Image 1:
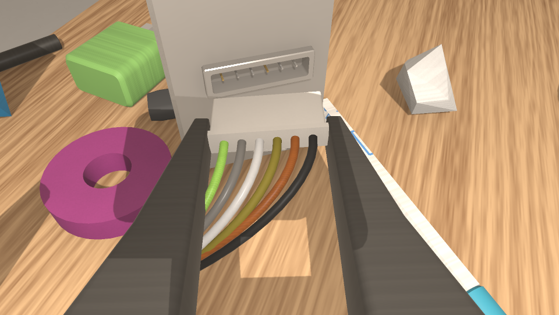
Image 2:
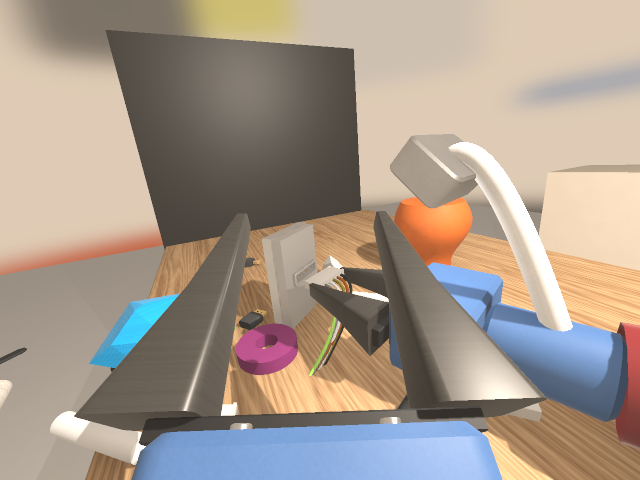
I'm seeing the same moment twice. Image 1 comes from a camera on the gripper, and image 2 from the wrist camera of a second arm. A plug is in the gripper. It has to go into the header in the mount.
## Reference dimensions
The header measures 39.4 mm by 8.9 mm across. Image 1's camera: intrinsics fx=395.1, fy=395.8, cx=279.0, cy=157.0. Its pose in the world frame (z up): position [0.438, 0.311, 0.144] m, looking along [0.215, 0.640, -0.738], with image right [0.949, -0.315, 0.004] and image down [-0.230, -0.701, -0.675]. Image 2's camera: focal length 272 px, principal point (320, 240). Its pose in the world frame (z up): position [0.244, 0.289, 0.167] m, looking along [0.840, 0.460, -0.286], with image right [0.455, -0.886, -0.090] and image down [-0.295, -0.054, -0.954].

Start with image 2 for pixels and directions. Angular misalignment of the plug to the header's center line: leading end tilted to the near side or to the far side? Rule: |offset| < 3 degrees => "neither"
far side
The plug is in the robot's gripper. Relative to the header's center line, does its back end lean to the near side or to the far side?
near side
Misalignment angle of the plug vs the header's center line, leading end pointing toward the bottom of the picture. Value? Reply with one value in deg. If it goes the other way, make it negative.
-8.1
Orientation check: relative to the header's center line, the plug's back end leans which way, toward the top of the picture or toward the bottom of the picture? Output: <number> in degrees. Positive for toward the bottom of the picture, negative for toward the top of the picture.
+8.1
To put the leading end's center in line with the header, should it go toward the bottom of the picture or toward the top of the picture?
up
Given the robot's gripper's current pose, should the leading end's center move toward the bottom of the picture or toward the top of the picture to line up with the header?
up
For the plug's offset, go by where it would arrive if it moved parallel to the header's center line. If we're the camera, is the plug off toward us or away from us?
toward us
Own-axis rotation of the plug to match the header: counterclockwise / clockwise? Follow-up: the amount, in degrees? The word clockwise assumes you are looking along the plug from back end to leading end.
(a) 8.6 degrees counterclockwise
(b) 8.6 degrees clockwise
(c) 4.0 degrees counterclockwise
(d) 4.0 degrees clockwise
d
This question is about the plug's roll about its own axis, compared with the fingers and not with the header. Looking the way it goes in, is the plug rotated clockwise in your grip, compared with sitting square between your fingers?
No
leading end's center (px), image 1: (267, 103)
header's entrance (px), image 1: (261, 75)
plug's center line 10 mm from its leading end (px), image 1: (268, 122)
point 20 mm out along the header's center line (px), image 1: (277, 107)
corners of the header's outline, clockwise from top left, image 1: (210, 75), (309, 56), (308, 75), (213, 94)
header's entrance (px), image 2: (306, 272)
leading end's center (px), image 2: (317, 276)
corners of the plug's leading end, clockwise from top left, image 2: (303, 281), (329, 265), (330, 272), (305, 288)
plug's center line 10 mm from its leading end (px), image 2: (324, 278)
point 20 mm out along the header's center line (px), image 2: (323, 274)
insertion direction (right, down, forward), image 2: [-0.89, -0.05, 0.46]
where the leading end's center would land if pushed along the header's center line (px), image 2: (305, 274)
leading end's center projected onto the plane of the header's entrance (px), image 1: (256, 80)
